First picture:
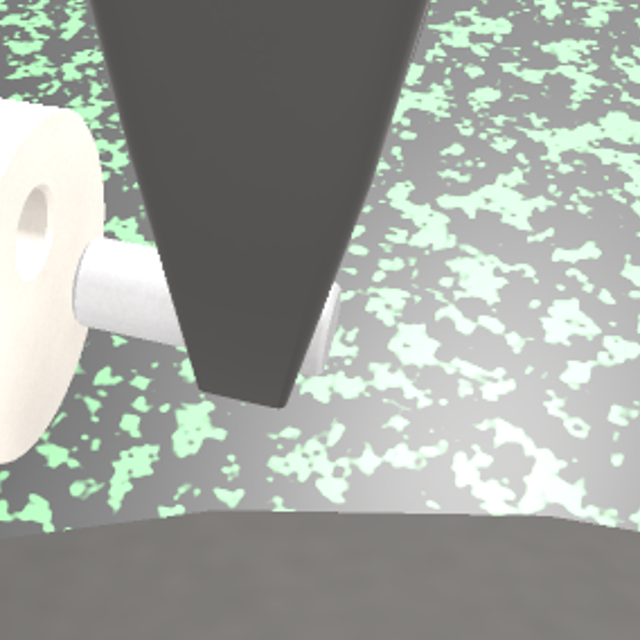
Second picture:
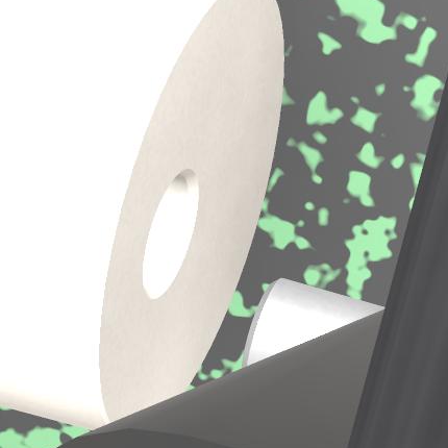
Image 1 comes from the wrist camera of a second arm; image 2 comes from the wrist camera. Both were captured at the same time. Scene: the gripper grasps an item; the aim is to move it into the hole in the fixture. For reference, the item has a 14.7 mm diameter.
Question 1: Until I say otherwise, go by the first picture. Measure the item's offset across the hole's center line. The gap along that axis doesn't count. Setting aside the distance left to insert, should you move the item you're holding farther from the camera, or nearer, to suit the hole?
Farther

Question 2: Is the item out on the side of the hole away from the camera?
No

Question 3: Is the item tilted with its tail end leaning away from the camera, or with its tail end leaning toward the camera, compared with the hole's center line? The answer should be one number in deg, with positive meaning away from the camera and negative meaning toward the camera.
0

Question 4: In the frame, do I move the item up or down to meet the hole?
up

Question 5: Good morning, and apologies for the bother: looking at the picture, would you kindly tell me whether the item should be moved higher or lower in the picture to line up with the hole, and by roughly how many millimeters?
Higher, by 6 mm
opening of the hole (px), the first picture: (35, 232)
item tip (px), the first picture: (86, 280)
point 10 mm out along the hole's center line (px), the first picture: (89, 243)
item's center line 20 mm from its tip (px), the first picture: (204, 304)
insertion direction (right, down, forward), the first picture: [-0.94, -0.22, 0.26]
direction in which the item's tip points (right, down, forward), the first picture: [-0.94, -0.22, 0.26]
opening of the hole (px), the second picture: (172, 234)
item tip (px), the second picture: (259, 330)
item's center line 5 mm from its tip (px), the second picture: (297, 341)
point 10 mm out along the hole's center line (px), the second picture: (250, 256)
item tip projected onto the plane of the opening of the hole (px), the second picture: (159, 302)
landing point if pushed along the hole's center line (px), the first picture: (13, 265)

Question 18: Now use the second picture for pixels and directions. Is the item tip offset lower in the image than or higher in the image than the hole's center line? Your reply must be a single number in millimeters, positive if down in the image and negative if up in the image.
9

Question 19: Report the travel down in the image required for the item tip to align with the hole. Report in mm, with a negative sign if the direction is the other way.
-9
